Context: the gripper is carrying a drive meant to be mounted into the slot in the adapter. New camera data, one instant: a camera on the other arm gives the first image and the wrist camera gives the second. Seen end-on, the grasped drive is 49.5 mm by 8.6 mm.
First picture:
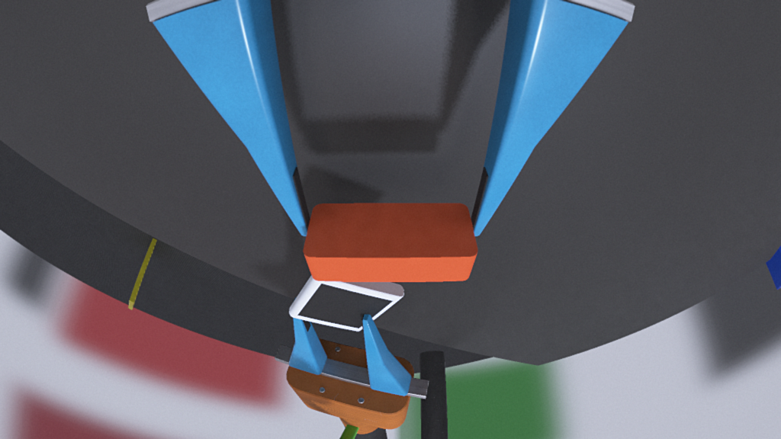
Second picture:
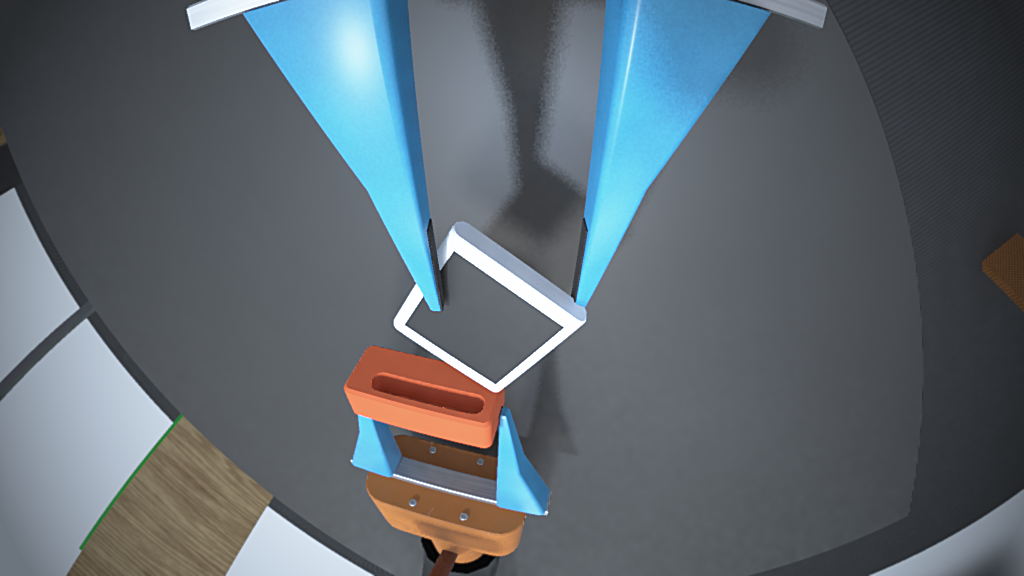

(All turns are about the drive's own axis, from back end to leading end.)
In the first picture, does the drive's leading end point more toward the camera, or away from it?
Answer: toward
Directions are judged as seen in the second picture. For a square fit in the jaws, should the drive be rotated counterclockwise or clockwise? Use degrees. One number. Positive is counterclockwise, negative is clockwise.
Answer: +19
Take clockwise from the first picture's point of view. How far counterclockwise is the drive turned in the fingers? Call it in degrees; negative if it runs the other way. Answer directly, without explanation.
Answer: +19
